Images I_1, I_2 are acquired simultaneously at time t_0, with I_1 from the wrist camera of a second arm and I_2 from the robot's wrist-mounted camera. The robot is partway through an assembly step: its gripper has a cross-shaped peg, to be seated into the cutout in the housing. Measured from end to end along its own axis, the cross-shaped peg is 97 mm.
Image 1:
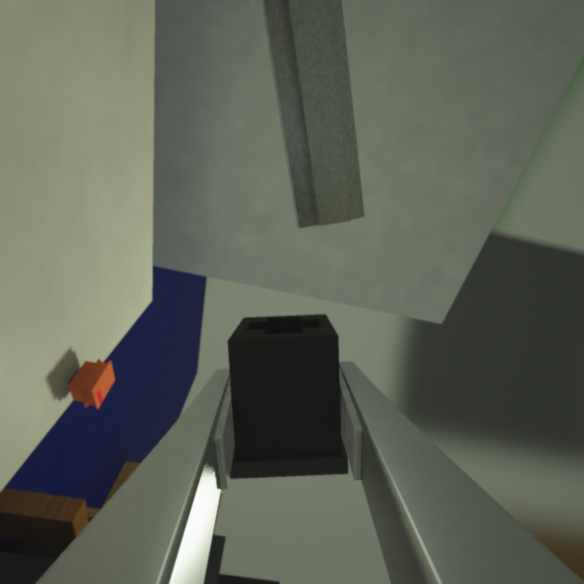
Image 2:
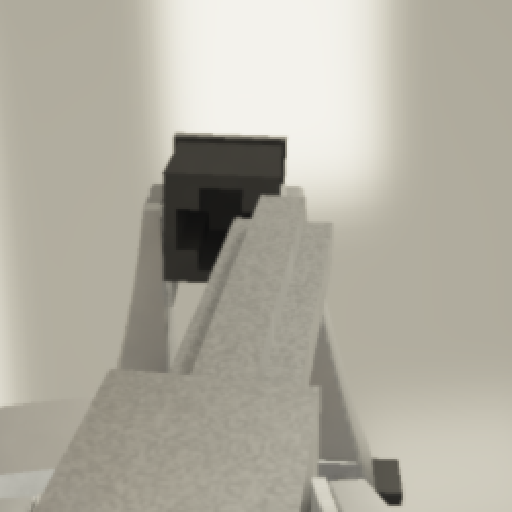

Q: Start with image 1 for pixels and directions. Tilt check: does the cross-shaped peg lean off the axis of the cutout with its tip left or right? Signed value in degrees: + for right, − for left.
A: 7
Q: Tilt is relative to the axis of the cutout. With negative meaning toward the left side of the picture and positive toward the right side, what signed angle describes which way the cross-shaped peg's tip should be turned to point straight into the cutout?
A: -7°
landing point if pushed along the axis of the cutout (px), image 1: x=332, y=316
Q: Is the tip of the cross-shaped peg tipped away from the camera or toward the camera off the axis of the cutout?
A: away
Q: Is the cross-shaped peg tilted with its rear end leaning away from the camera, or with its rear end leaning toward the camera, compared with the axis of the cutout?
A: toward
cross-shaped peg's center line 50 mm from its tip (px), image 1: x=305, y=41
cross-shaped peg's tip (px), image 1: x=329, y=222
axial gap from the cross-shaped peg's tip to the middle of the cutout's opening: 30.4 mm
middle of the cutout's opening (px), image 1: x=283, y=324
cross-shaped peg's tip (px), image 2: x=283, y=240
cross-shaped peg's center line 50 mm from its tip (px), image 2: x=240, y=382
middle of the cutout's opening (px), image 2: x=219, y=231
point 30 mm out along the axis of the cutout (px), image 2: x=208, y=277
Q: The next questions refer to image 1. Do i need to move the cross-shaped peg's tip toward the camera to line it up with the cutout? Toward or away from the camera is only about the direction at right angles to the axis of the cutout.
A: yes
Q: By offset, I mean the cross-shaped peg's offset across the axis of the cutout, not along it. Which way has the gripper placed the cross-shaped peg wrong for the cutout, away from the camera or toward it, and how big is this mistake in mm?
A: Away from the camera, 10.2 mm.
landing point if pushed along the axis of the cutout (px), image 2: x=284, y=197
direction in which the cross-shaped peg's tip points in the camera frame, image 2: [0.22, -0.50, 0.84]
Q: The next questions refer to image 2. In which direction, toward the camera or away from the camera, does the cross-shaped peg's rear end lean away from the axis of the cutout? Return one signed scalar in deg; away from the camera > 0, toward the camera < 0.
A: 8
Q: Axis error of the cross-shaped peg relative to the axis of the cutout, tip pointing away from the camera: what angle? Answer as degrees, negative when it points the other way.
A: -8
